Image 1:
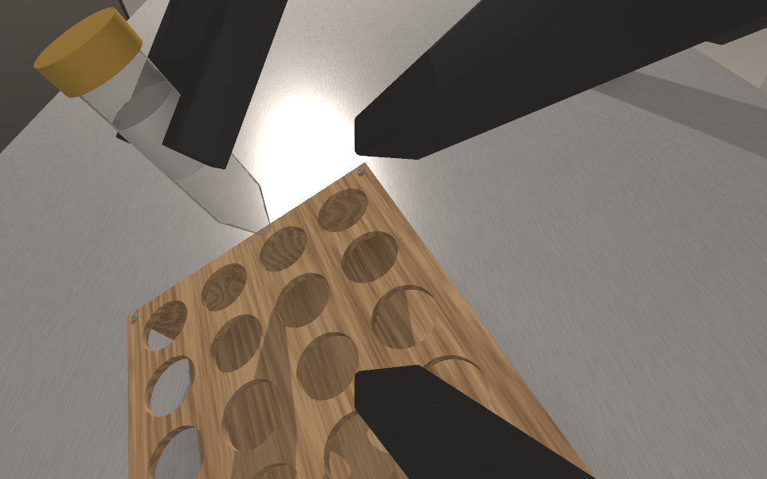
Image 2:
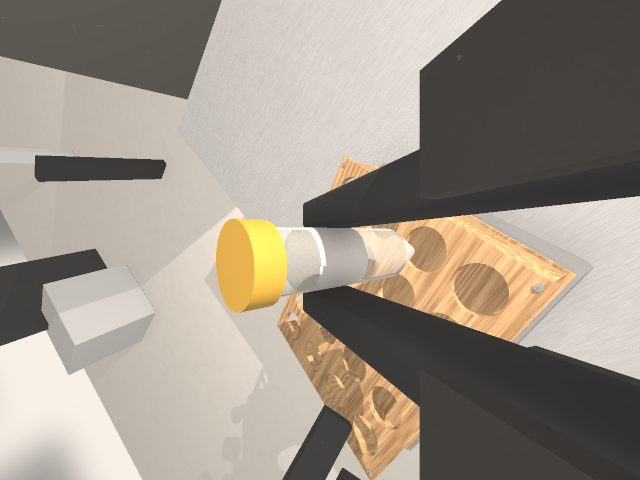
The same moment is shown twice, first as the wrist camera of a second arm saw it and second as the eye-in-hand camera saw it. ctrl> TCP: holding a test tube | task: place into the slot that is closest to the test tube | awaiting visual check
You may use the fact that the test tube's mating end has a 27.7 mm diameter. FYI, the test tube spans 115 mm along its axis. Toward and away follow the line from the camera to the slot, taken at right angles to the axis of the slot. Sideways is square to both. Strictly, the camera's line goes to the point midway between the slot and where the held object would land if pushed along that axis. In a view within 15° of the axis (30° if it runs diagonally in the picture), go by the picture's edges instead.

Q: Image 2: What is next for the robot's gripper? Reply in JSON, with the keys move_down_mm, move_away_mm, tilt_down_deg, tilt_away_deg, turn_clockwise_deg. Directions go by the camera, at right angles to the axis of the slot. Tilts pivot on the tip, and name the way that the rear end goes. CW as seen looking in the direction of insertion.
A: {"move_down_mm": -0.2, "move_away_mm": 0.2, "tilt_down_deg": 0, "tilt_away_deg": 0, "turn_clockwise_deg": 0}
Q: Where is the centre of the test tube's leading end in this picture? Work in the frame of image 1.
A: [265, 230]
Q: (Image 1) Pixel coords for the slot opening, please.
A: [282, 248]
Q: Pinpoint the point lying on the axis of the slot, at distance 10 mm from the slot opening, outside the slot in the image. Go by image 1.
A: [273, 238]
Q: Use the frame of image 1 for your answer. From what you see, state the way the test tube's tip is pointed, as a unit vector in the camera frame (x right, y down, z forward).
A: [0.37, 0.56, 0.74]
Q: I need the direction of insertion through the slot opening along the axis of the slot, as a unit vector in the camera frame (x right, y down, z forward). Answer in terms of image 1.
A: [0.37, 0.56, 0.74]
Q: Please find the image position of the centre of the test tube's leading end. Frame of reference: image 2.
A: [409, 251]
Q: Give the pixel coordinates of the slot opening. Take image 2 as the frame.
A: [423, 249]
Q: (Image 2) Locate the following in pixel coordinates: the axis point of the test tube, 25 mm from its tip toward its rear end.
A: [385, 253]
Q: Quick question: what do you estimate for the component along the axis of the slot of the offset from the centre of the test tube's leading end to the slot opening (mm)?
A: 17.5
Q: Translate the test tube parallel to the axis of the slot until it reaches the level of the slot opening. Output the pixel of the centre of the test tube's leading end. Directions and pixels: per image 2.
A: [423, 249]
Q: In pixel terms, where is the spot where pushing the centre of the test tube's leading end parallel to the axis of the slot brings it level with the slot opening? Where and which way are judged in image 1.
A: [283, 247]
